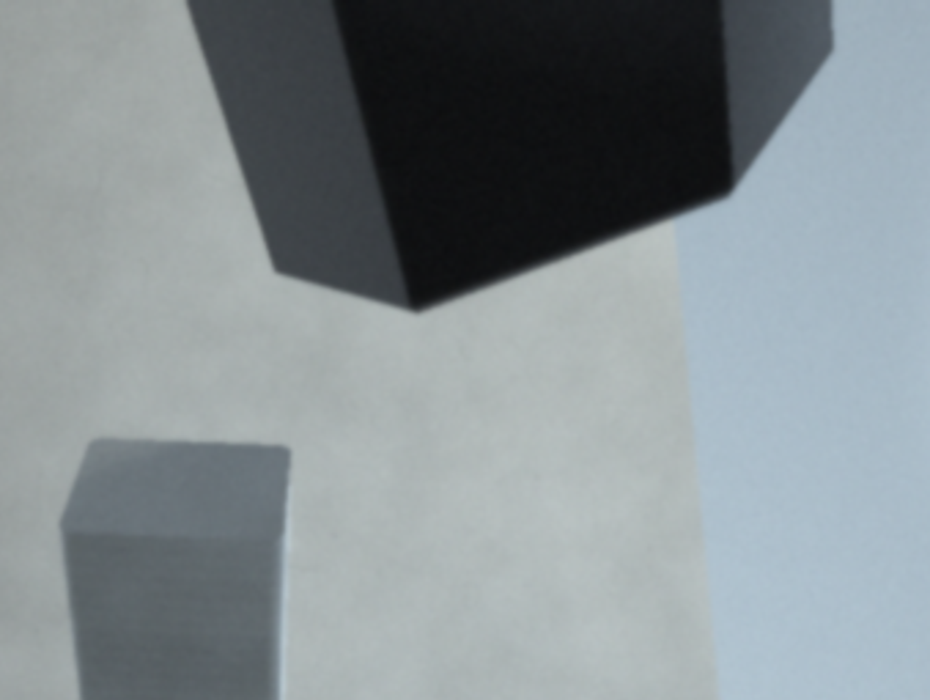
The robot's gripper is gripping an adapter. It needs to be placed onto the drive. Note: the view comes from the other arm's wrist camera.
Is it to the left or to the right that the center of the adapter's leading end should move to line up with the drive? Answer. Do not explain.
left
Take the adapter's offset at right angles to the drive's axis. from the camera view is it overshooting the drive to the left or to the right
to the right
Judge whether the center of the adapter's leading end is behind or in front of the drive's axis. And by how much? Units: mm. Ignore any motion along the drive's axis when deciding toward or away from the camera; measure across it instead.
9 mm behind
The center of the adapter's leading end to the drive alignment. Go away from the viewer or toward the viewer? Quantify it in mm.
9 mm toward
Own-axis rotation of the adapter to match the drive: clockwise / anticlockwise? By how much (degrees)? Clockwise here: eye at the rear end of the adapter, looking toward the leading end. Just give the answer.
0°
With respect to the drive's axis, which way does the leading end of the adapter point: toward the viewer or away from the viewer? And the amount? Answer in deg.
3° away
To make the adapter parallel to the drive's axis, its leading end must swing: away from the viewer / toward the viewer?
toward
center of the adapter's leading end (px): (536,176)
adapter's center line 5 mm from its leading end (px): (513,37)
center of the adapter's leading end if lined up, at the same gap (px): (170,223)
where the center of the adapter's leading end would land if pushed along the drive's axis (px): (499,420)
